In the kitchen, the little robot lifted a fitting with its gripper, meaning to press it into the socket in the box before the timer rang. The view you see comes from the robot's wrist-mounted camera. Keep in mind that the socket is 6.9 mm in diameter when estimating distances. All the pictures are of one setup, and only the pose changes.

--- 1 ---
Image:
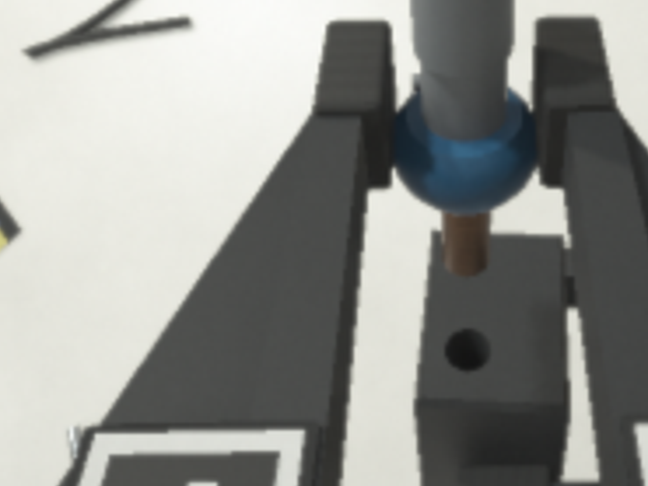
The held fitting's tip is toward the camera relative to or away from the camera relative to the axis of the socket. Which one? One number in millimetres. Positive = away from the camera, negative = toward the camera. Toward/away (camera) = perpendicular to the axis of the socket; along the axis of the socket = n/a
0.1

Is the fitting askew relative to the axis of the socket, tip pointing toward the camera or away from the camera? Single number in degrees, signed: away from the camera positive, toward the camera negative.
0

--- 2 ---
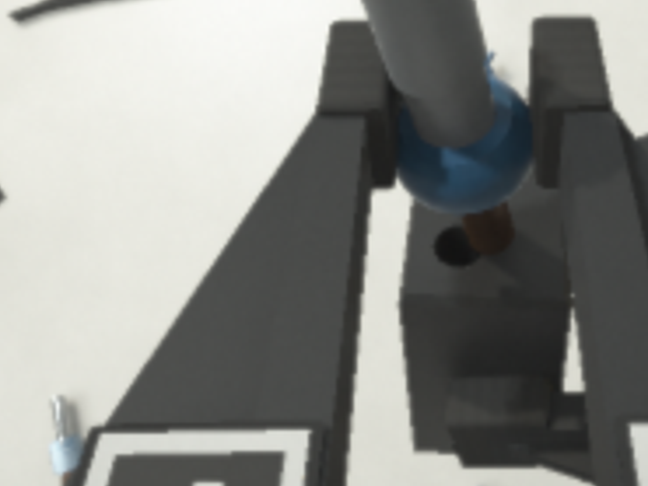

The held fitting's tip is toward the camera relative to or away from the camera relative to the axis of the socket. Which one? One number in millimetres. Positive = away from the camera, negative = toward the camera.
1.2

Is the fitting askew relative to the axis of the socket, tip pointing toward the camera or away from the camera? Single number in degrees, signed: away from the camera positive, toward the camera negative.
8

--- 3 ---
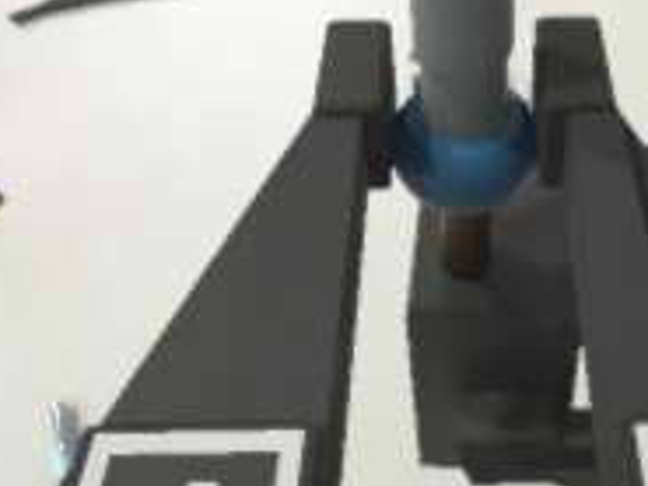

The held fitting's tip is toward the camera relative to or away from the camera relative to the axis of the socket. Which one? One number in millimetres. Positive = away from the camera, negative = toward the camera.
0.0

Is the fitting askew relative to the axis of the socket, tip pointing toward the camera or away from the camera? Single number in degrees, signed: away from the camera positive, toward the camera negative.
0
